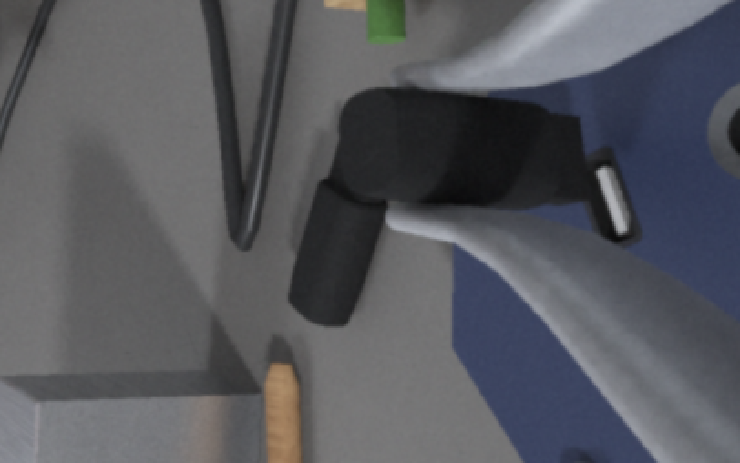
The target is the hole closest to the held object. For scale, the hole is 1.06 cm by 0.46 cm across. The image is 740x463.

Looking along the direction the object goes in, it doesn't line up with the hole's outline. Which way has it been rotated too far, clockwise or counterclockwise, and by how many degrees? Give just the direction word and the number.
clockwise 12
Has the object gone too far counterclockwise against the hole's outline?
No
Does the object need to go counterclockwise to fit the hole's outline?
Yes
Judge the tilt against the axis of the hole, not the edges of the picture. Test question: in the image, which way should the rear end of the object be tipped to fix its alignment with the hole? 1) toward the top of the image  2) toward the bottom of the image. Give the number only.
2
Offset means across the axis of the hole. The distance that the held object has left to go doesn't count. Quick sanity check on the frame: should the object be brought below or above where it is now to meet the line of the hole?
Below
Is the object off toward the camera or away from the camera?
away from the camera
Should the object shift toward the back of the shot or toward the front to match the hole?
Toward the front
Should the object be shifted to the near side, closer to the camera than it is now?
Yes
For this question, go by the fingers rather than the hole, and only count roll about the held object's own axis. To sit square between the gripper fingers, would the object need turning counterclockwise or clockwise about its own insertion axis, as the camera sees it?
Clockwise
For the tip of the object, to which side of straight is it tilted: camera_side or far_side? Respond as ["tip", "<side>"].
["tip", "far_side"]
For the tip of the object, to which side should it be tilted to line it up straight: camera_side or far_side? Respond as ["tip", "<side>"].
["tip", "camera_side"]
